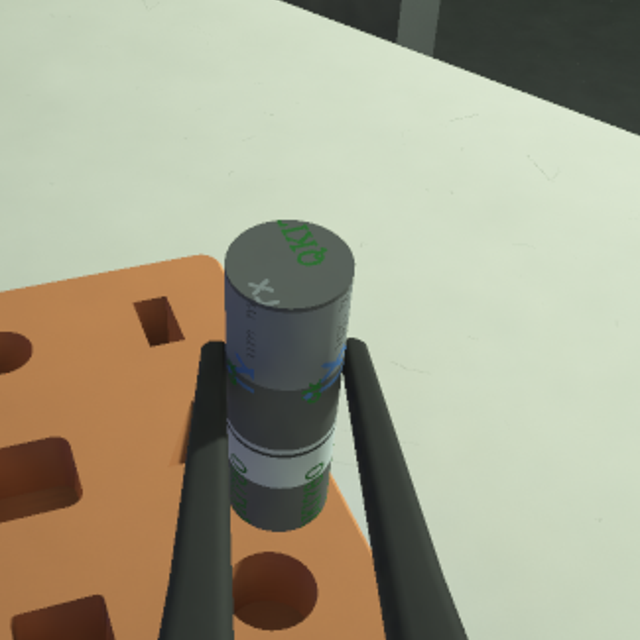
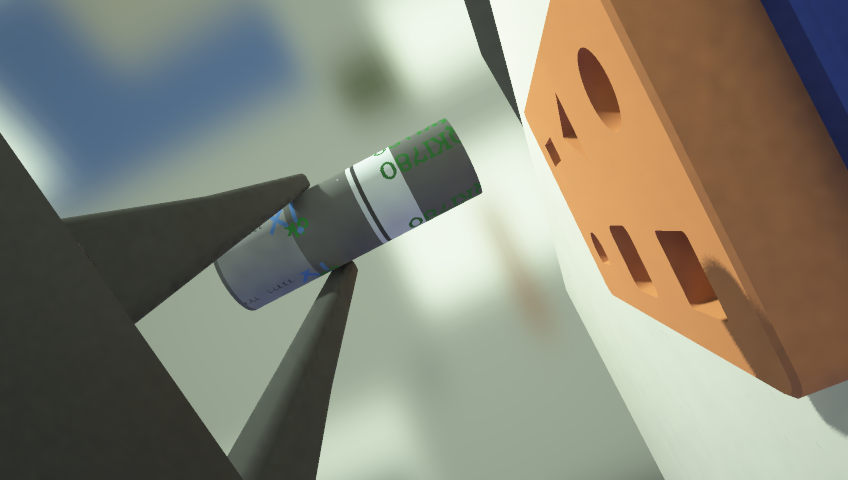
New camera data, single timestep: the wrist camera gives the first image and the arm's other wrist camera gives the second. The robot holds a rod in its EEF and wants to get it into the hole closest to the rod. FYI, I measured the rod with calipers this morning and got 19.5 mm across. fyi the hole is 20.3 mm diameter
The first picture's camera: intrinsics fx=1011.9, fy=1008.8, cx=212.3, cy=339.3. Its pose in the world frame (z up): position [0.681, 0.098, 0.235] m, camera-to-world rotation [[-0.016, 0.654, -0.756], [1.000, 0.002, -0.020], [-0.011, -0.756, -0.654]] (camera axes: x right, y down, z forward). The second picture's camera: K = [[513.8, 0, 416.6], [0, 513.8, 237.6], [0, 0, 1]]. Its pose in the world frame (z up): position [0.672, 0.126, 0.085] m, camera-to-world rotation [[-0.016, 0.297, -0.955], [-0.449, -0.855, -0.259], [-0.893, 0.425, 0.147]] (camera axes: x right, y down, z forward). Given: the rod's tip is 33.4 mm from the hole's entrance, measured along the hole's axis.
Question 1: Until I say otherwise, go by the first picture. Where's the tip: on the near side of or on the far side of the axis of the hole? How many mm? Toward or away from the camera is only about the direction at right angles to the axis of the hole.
Near side, 0.1 mm
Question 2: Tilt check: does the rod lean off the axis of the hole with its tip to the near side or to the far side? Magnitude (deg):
Far side, 7°
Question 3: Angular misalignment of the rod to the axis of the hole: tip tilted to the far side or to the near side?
Far side
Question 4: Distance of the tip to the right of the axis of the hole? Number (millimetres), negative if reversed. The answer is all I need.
0.3
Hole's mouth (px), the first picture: (270, 589)
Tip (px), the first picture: (276, 488)
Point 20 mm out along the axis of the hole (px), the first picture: (273, 531)
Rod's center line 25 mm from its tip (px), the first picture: (281, 408)
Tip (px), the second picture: (462, 156)
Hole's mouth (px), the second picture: (598, 90)
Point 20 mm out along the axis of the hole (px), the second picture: (516, 131)
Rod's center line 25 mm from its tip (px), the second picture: (367, 205)
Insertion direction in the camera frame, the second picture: [0.89, -0.42, -0.15]
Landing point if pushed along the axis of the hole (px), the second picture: (598, 89)
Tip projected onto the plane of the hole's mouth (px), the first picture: (272, 590)
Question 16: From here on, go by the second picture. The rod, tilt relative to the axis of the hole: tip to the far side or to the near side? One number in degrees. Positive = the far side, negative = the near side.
7
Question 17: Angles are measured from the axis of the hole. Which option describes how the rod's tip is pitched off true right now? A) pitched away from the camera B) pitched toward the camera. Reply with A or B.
A
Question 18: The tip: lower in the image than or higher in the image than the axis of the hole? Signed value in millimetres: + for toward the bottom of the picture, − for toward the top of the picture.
-0.3
